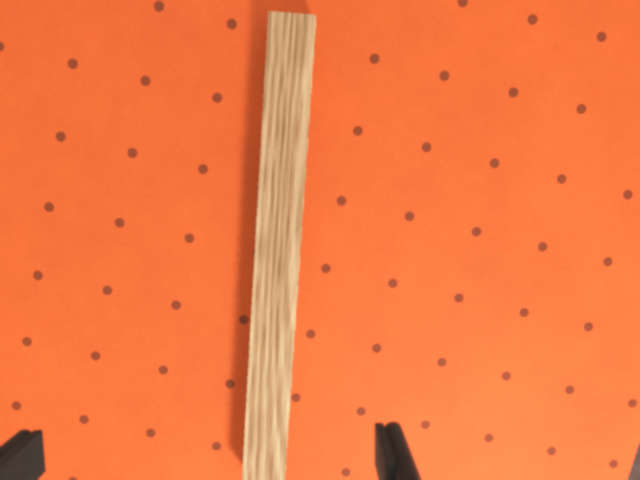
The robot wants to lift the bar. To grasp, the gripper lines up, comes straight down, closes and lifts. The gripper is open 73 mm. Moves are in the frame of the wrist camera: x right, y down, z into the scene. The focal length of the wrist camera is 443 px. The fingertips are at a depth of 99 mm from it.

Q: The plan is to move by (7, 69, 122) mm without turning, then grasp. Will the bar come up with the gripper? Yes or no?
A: Yes

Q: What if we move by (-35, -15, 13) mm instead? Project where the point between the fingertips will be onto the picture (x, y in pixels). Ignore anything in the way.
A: (83, 363)
